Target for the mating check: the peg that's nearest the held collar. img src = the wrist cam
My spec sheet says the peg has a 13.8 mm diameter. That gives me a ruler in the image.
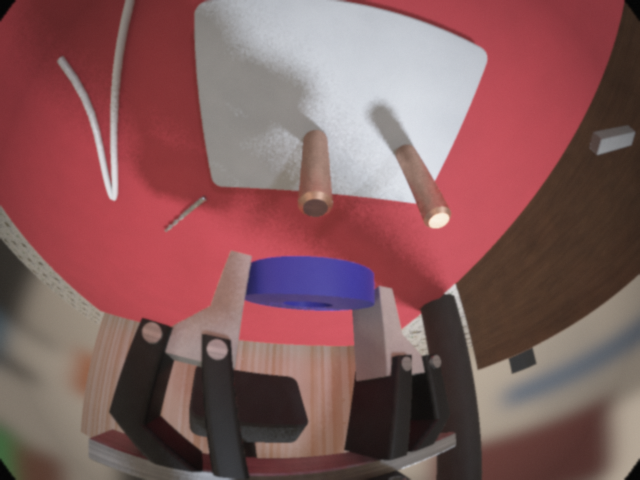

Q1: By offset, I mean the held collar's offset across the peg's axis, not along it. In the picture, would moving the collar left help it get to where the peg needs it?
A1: No

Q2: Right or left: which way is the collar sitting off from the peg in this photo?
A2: left

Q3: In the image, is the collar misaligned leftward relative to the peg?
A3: Yes

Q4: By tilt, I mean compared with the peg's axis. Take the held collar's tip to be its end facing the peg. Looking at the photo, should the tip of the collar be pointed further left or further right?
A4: It should be pointed further left.

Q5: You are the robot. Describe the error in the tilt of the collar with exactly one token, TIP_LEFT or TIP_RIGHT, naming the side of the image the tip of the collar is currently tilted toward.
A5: TIP_RIGHT

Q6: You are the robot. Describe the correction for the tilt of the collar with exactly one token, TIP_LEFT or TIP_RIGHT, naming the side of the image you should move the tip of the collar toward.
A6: TIP_LEFT

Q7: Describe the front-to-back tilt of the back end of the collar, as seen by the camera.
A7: Leaning away from the camera

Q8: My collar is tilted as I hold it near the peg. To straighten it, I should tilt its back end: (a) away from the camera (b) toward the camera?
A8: b

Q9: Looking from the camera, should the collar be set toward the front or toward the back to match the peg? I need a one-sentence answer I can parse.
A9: It should be set toward the front.

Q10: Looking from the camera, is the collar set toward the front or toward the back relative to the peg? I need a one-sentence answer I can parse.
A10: It is set toward the back.

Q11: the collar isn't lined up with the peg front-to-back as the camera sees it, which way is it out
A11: back, away from the camera
